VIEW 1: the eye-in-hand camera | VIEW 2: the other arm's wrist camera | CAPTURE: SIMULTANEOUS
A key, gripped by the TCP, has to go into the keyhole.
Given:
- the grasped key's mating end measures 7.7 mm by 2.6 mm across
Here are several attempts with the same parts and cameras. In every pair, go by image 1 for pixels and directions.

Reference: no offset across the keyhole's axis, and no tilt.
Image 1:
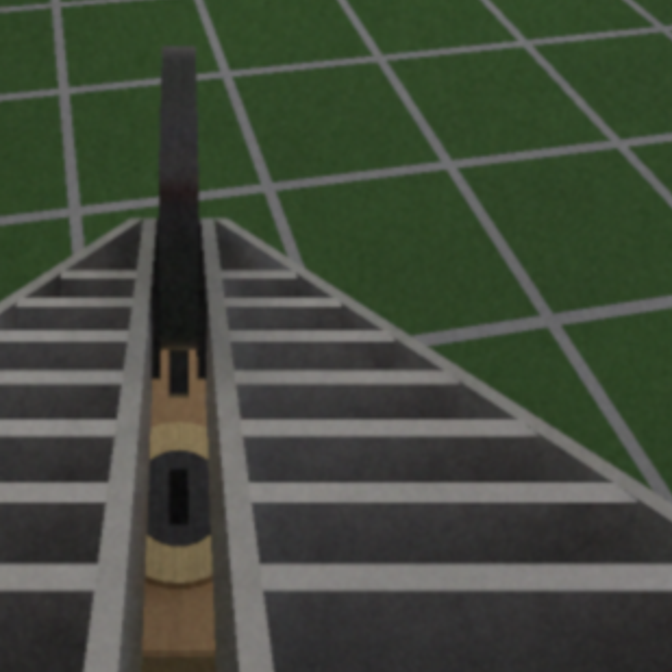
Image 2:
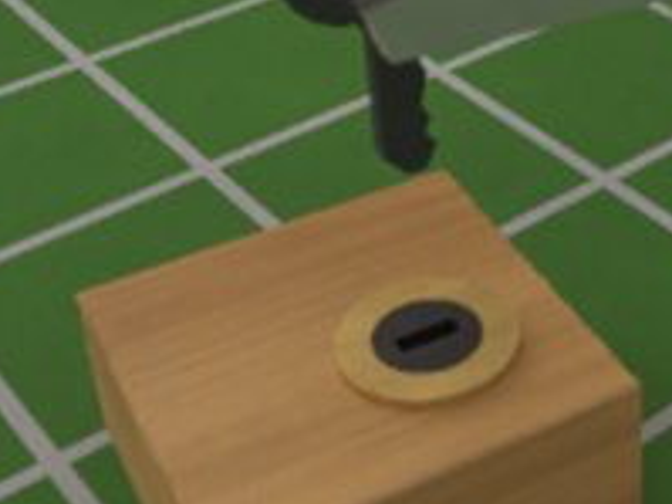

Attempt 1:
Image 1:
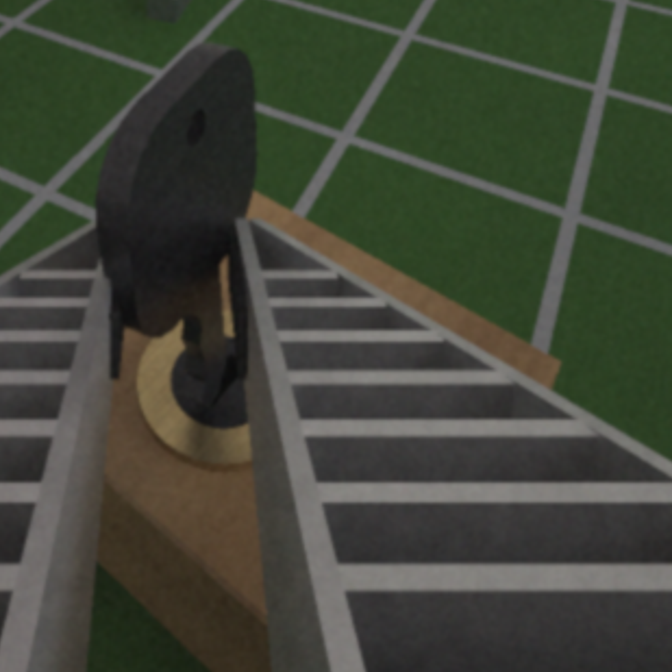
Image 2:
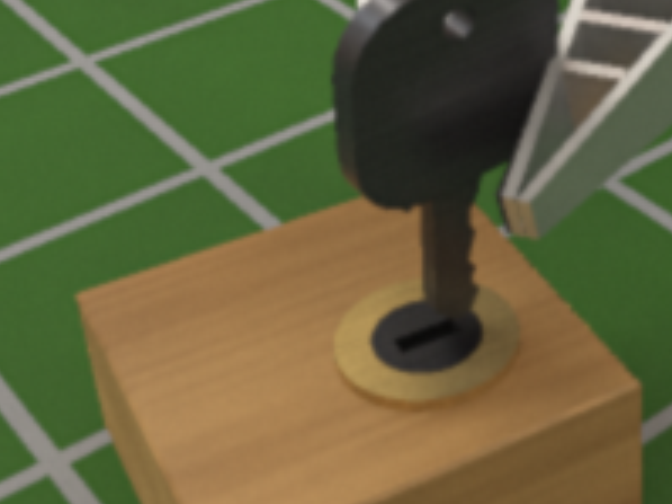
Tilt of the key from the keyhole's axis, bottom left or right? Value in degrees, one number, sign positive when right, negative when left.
4

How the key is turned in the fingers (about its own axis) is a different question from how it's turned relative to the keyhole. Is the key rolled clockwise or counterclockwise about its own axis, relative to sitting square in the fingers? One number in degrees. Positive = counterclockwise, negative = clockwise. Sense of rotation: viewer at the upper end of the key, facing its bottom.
-30

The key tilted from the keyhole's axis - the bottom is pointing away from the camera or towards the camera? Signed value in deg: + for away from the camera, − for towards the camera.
-3

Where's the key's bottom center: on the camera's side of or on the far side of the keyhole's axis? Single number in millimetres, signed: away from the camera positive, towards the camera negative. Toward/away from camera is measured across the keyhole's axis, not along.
-3.6

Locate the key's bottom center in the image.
[204, 396]

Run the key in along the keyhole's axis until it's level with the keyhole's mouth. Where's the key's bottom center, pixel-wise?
[204, 404]
